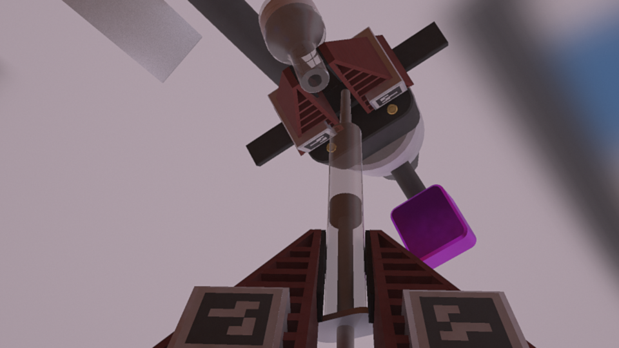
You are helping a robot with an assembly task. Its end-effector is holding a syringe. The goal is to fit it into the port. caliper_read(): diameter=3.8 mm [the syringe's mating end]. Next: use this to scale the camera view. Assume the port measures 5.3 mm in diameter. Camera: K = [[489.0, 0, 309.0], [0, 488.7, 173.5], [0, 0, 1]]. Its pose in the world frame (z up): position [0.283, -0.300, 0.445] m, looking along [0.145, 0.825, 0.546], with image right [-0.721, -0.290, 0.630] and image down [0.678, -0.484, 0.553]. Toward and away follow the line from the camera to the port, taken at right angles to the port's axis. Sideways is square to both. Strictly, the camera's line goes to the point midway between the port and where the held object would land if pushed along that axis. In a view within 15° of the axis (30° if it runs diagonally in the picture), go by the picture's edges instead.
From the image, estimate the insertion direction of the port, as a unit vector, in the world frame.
[-0.20, 0.97, -0.16]
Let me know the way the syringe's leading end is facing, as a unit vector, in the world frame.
[-0.44, 0.90, -0.01]
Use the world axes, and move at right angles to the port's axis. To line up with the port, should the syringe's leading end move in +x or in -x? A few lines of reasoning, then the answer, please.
Move right ≈ -8.0 mm, along [-0.95, -0.15, 0.28]
Move away from the camera ≈ -2.8 mm, along [0.25, 0.21, 0.95]
x: -8.0 × -0.95 + -2.8 × 0.25 = 6.9 mm
Answer: +x
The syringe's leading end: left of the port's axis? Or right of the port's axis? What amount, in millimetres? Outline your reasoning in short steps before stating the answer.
Leading end at (345, 92), port at (315, 80)
Gap along the axis ≈ 9.8 mm
Pushed straight in, it lands at (337, 76)
Its miss has a component of 22.5 px right
Scale that way ≈ 2.81 px/mm
Offset = 22.5 / 2.81 = 8.0 mm
Answer: Right, 8.0 mm
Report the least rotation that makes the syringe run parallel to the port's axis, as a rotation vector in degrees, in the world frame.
[-8, -4, -14]
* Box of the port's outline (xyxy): [307, 74, 322, 87]
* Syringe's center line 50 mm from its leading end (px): (345, 205)
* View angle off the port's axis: 37°
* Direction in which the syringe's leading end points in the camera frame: [0.05, -0.74, 0.67]
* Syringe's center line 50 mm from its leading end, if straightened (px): (396, 197)
